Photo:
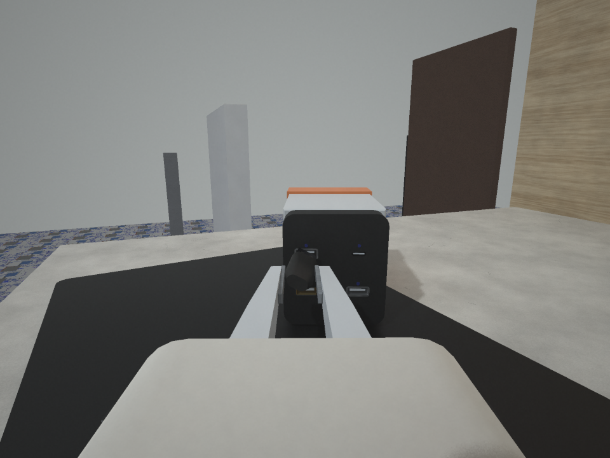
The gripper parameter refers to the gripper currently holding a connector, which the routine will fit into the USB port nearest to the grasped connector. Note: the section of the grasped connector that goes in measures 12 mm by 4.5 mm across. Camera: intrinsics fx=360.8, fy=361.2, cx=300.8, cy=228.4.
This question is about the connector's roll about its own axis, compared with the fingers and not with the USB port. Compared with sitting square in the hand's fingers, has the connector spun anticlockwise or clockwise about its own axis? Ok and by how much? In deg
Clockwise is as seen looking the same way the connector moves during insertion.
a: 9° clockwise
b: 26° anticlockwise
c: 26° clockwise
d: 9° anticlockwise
c

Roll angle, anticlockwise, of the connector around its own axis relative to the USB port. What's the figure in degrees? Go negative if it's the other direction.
-26

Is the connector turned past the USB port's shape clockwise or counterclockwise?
clockwise

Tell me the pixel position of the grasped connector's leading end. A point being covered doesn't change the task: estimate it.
[306, 255]

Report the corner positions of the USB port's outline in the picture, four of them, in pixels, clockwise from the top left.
[296, 250], [316, 250], [316, 257], [296, 257]

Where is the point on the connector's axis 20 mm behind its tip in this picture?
[302, 266]

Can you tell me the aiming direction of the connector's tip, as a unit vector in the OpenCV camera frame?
[0.11, -0.23, 0.97]

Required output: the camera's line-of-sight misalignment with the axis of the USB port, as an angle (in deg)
18°

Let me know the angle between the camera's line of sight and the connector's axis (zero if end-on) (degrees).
18°

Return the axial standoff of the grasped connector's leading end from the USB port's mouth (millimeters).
2 mm

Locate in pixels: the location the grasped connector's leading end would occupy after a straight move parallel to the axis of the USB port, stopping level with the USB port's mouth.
[306, 253]
